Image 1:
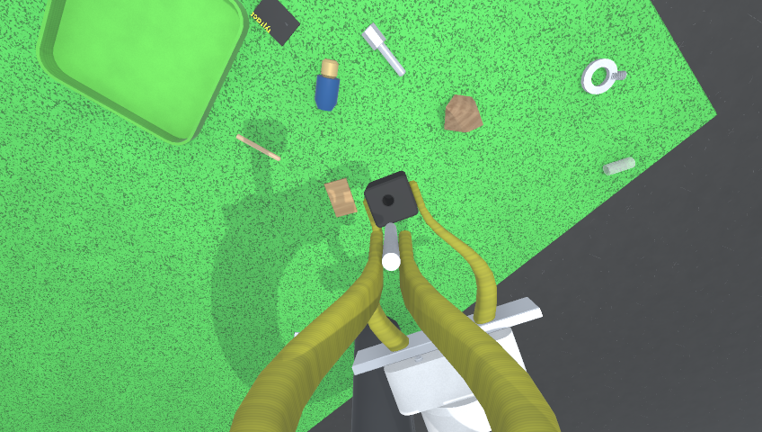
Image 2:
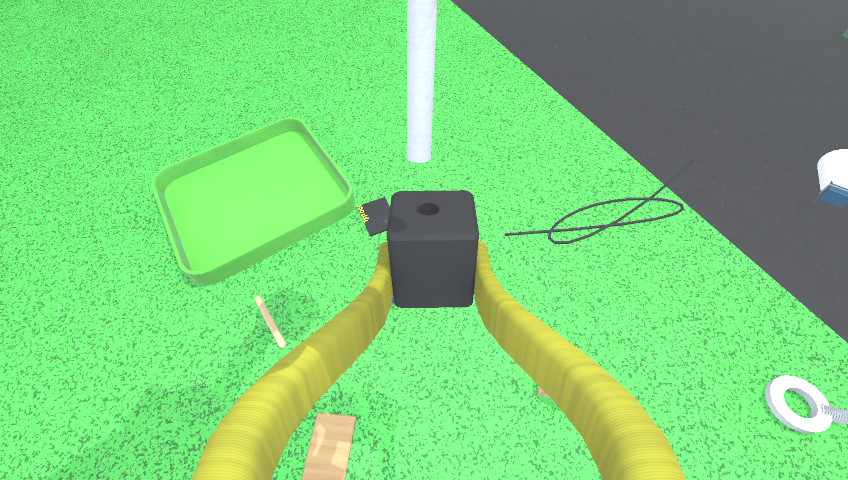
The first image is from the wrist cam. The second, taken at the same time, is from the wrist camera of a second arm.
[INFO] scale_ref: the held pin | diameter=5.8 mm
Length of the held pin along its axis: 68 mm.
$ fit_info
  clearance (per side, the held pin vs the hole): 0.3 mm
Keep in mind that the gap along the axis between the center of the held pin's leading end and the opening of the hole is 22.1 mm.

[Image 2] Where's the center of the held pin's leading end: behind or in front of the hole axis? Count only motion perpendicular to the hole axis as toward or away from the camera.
In front
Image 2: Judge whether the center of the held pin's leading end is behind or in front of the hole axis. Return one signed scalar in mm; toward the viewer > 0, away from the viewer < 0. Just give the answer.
+10
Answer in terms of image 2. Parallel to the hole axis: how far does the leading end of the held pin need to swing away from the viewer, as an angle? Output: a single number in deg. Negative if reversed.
+6
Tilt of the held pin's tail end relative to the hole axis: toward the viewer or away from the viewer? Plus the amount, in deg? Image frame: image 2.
Away, 6°
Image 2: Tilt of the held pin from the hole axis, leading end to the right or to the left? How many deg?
Left, 3°
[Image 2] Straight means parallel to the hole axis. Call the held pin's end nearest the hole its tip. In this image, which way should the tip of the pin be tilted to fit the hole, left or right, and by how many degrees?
Right, 3 degrees
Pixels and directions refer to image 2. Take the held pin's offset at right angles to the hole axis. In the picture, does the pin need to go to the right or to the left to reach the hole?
It needs to go to the right.
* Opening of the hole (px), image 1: x=388, y=200
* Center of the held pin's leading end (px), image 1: x=390, y=228
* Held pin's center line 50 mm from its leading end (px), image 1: x=391, y=249
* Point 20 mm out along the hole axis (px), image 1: x=387, y=207
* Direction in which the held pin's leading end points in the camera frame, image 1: [0.03, -0.12, 0.99]
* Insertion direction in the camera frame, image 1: [0.04, -0.23, 0.97]
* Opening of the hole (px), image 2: x=428, y=207
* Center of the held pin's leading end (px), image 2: x=418, y=157
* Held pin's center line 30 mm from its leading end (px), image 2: x=421, y=14
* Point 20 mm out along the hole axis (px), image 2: x=427, y=146
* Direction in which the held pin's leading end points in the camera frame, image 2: [-0.03, 0.82, 0.57]
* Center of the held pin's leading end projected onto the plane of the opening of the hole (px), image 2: x=421, y=229
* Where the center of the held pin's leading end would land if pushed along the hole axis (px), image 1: x=391, y=218
